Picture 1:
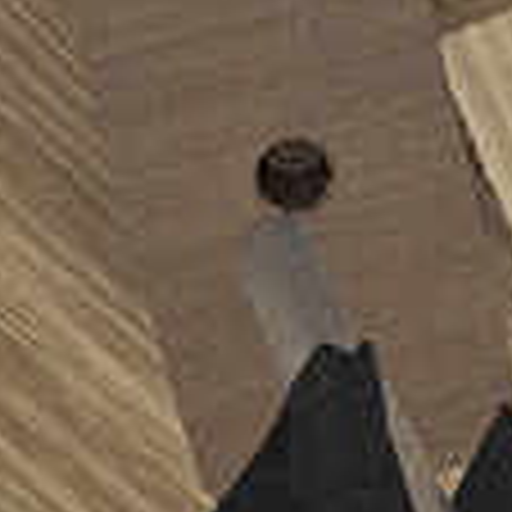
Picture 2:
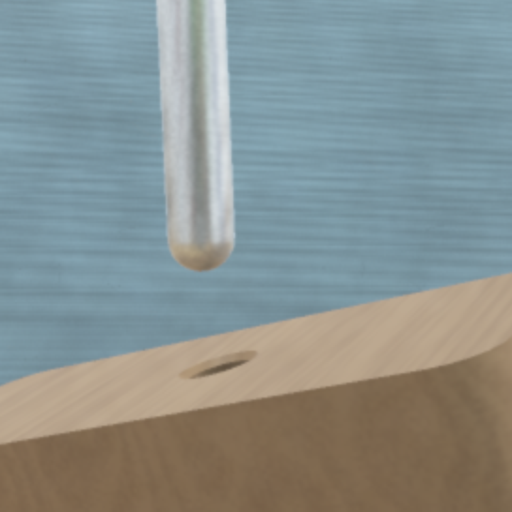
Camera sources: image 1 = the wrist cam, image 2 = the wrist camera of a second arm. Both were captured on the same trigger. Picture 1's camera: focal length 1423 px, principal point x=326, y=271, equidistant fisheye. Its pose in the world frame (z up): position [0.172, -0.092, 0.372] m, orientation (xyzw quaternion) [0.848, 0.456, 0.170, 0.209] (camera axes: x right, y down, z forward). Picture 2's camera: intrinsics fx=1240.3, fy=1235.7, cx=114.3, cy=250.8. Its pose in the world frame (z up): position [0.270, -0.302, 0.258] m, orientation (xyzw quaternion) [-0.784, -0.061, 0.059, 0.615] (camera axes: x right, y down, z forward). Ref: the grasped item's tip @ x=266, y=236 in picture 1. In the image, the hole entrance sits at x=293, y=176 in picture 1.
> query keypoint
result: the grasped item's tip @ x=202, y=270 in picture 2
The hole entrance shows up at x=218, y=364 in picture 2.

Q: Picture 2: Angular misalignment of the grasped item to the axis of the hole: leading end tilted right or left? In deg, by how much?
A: 15° left
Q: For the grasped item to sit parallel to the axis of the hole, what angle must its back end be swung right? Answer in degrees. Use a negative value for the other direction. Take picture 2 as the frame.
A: -15
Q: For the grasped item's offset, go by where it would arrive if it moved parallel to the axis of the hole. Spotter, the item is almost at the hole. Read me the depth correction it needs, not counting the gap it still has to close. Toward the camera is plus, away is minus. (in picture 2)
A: -6.3 mm
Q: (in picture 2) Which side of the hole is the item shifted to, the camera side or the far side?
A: The camera side, 6.3 mm.
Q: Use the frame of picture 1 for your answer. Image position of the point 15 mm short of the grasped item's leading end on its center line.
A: x=287, y=282
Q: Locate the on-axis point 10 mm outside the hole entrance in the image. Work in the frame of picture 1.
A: x=293, y=187
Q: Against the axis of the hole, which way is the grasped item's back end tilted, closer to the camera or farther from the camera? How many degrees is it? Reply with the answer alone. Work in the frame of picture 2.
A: 1° farther
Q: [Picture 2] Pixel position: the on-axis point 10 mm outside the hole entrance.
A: x=198, y=300
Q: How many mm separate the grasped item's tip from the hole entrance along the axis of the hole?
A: 14.7 mm
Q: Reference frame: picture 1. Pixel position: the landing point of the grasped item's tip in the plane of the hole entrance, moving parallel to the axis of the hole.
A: x=268, y=216
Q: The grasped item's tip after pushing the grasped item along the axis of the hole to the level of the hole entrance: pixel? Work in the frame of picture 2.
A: x=232, y=368
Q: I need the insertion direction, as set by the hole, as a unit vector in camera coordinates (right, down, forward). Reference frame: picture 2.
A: [0.30, 0.95, 0.07]
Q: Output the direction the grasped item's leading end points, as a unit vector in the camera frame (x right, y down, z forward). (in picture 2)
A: [0.05, 1.00, 0.07]
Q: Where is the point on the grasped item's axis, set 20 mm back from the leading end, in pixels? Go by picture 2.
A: x=196, y=129
